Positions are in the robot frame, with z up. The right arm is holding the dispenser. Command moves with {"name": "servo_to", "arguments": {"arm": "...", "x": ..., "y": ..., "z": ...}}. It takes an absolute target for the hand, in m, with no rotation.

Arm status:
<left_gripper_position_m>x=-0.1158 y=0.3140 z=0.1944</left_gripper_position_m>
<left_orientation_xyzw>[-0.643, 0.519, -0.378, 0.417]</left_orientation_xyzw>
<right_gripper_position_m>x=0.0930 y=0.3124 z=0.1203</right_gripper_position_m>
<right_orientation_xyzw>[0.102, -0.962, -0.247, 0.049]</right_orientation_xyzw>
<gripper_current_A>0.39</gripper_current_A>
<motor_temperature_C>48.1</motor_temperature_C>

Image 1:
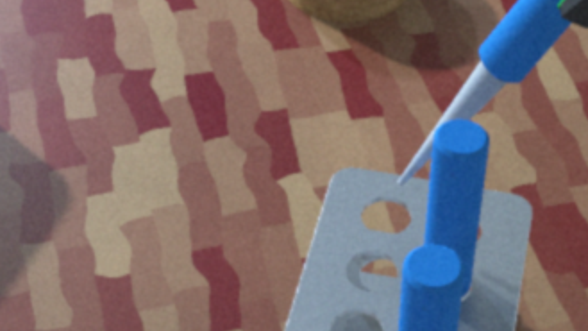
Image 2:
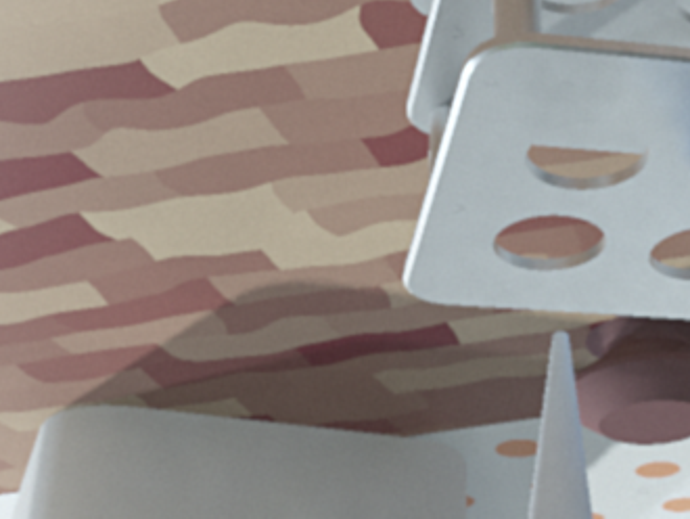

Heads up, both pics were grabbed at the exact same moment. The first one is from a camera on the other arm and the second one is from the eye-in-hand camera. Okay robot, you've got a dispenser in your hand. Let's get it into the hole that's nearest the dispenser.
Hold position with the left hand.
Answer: {"name": "servo_to", "arguments": {"arm": "left", "x": -0.1158, "y": 0.3140, "z": 0.1944}}
